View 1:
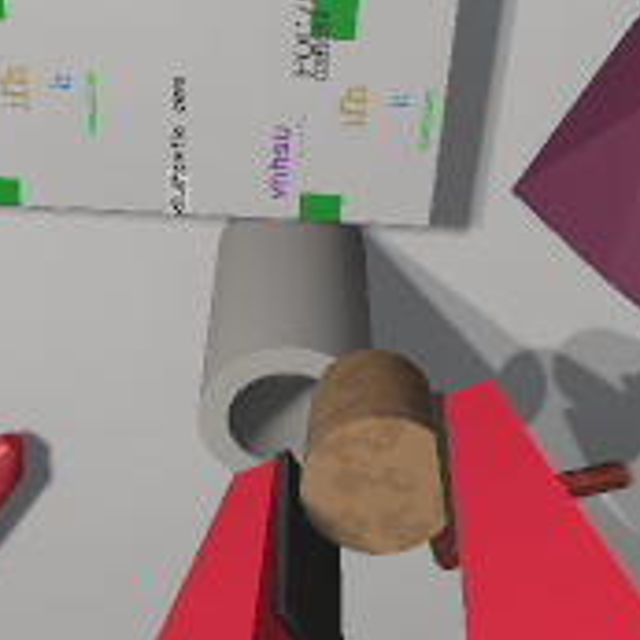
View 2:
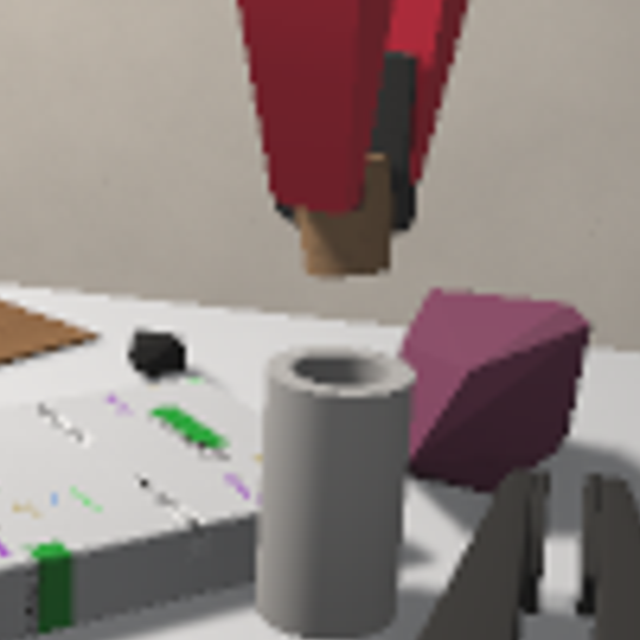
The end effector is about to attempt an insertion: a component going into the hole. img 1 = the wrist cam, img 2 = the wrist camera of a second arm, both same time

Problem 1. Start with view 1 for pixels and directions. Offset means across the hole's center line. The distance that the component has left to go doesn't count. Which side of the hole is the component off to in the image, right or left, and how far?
Right, 12.3 mm

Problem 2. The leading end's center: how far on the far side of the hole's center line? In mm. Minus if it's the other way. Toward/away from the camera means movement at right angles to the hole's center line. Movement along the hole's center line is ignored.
-14.0

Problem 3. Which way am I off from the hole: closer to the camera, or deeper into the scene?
Closer to the camera.

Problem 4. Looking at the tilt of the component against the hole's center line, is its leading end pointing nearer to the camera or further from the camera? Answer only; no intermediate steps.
further

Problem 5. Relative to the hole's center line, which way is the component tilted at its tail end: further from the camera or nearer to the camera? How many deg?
12° nearer
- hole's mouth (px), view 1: (287, 420)
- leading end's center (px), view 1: (371, 404)
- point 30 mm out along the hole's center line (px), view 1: (284, 564)
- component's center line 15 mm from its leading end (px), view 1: (377, 458)
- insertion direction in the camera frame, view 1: [0.00, -0.55, 0.84]
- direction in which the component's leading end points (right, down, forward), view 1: [0.00, -0.37, 0.93]
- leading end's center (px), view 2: (348, 271)
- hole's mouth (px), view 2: (340, 369)
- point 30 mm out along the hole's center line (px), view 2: (350, 212)
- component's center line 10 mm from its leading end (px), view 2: (345, 219)
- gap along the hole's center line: 13.8 mm
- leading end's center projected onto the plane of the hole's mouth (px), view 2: (344, 339)
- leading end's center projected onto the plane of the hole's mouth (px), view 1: (367, 345)
